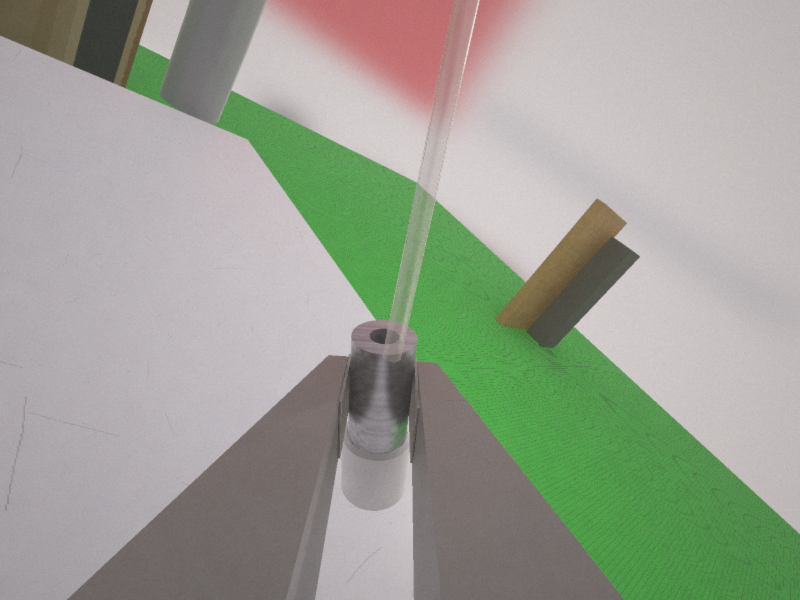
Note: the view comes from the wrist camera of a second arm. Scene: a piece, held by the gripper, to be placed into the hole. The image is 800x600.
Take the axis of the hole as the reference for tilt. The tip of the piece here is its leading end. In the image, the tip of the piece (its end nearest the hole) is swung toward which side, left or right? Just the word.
left

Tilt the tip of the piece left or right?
Right

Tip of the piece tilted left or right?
Left

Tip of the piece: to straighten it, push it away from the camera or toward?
Away

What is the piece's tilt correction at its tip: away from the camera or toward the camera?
The tip needs 4° away from the camera.

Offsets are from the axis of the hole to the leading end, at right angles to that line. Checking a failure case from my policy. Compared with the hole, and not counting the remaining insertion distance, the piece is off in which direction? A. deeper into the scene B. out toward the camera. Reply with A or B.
B

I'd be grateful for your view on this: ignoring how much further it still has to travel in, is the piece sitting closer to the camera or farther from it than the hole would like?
closer

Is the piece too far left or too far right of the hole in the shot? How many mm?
Right, 2 mm
